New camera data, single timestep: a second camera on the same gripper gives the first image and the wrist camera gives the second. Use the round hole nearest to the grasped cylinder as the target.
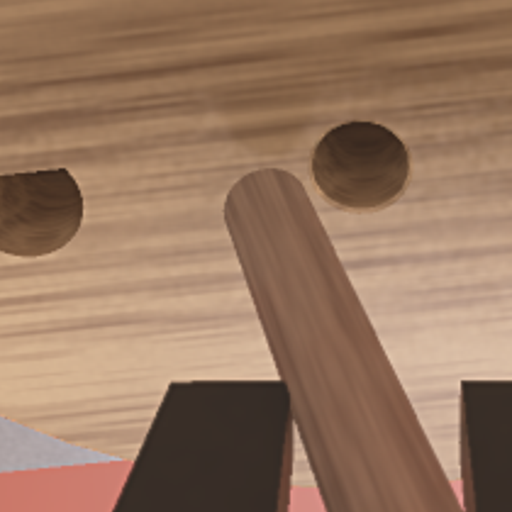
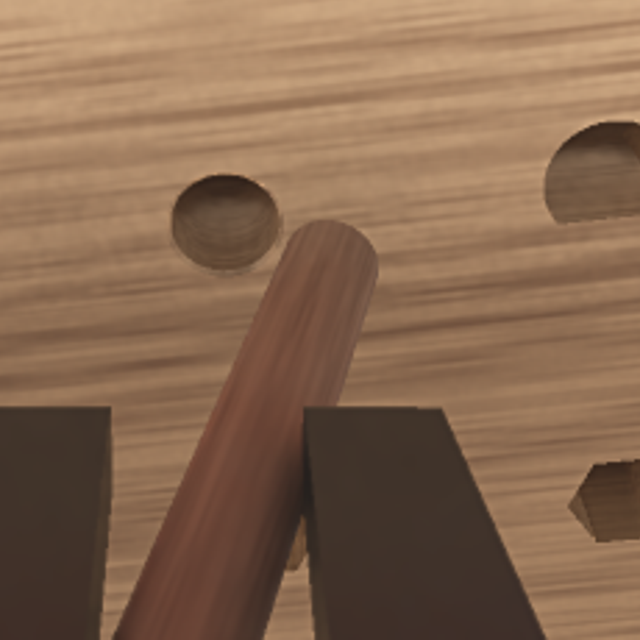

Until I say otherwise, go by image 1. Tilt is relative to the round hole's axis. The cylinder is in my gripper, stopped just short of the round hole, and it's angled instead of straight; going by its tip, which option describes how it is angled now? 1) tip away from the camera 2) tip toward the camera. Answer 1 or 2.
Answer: 1
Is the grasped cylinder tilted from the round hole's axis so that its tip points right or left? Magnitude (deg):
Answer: Left, 16 degrees
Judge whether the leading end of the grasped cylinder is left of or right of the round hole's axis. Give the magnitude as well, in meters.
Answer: Left, 0.0064 m
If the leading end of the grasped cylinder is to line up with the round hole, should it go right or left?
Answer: Right
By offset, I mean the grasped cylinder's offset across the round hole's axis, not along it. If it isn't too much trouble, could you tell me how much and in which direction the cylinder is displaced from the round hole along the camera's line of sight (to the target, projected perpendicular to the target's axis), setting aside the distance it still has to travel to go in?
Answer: 1.0 mm away from the camera
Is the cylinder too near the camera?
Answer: No
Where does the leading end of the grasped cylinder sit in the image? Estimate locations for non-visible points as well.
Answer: [266, 207]
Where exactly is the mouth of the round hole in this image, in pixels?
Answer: [360, 167]
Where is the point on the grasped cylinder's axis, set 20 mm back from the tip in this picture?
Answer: [336, 375]
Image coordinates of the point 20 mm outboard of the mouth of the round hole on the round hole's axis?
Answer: [356, 326]
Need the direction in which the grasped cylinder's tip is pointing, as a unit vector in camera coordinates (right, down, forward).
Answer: [-0.27, -0.31, 0.91]
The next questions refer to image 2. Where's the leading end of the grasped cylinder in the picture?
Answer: [331, 262]
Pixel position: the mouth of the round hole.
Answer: [225, 225]
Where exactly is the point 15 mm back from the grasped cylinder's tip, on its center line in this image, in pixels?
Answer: [275, 410]
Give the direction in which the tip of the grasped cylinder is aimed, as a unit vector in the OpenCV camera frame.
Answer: [0.27, -0.33, 0.90]
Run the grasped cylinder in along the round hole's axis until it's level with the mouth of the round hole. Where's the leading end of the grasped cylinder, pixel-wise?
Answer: [324, 220]
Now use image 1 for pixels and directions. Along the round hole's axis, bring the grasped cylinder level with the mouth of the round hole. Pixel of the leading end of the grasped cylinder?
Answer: [271, 171]
